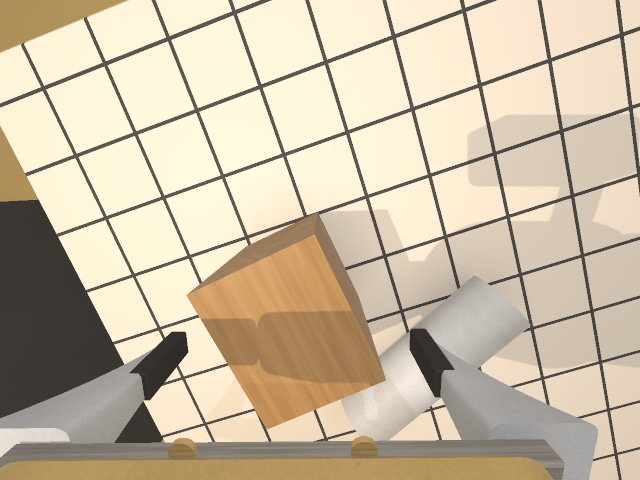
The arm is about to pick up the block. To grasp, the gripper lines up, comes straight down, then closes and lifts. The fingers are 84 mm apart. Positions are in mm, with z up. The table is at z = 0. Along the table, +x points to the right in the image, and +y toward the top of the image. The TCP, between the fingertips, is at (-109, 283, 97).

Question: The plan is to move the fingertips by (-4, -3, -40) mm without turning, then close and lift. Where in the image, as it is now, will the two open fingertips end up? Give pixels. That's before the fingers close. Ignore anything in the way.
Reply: (216, 306) and (377, 304)

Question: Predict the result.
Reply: It's held firmly, and lifts cleanly.

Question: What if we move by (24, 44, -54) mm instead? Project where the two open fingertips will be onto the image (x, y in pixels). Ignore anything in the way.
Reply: (272, 213) and (429, 210)

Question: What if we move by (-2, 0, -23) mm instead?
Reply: (206, 314) and (389, 312)

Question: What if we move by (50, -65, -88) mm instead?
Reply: (319, 357) and (435, 355)

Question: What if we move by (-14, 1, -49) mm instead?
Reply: (202, 292) and (356, 289)
